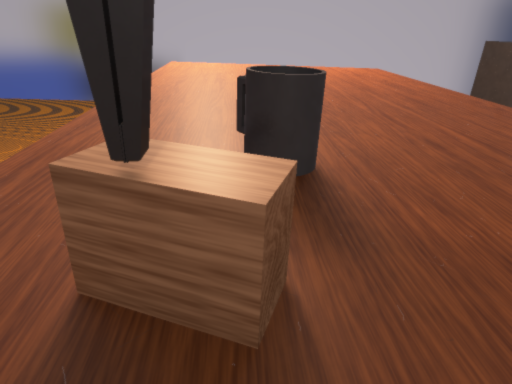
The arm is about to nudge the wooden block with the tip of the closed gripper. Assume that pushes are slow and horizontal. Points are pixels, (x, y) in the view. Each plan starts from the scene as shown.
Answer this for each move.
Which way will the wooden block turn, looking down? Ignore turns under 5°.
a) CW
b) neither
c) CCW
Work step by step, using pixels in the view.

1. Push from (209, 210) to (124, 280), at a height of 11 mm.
Center of mass: (182, 229)
Looking along the push, its line passes 20 mm right of the center of mass.
Pushing on the right turns it counterclockwise.
Answer: c

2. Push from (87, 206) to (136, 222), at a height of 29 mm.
Center of mass: (182, 229)
The line of the push goes through the center of mass.
That leaves almost no lever to turn it.
Answer: b
